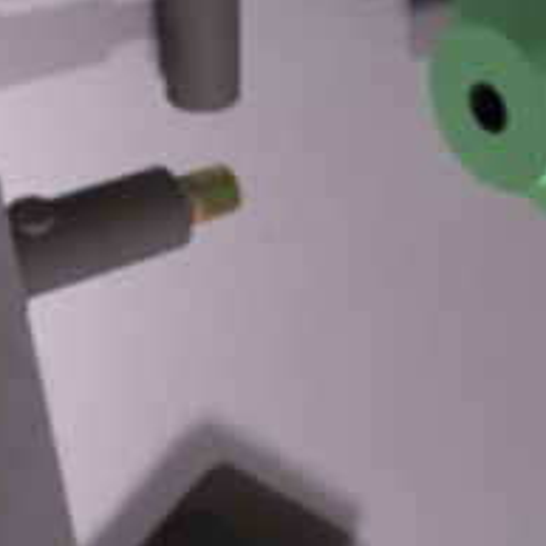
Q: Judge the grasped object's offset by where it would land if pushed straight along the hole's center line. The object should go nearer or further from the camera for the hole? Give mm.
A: Nearer, 5.0 mm.

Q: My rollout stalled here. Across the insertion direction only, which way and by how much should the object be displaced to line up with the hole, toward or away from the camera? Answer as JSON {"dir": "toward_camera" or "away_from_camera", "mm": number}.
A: {"dir": "toward_camera", "mm": 5.0}

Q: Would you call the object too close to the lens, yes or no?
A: No
